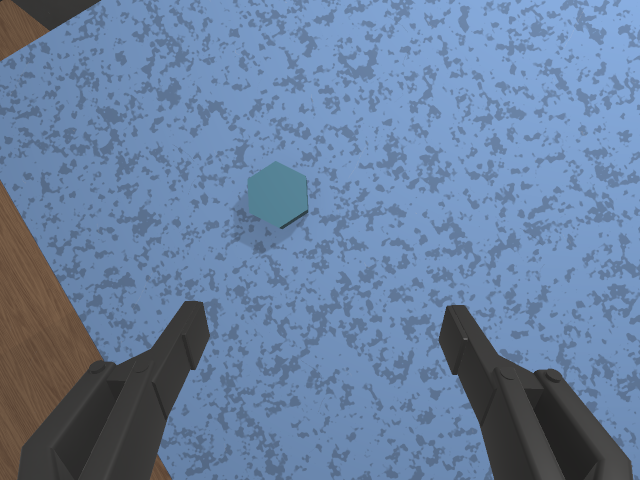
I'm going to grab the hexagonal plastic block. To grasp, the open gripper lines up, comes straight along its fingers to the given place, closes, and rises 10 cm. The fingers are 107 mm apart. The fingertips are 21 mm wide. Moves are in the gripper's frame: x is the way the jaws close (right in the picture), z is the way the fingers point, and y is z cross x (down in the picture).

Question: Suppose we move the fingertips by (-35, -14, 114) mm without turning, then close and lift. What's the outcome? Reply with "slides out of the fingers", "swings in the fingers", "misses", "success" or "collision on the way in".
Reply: success

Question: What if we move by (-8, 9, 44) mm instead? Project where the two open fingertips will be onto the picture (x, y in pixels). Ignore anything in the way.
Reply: (220, 278) and (401, 281)

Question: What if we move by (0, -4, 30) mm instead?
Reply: (224, 275) and (425, 277)

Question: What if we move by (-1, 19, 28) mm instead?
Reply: (226, 310) and (417, 313)

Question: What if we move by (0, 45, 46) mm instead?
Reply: (241, 322) and (406, 325)

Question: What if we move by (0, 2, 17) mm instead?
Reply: (218, 298) and (430, 301)

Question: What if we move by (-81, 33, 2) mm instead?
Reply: (61, 362) and (268, 365)

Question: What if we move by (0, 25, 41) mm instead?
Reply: (235, 303) and (412, 305)

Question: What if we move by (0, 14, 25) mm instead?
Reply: (226, 308) and (422, 311)
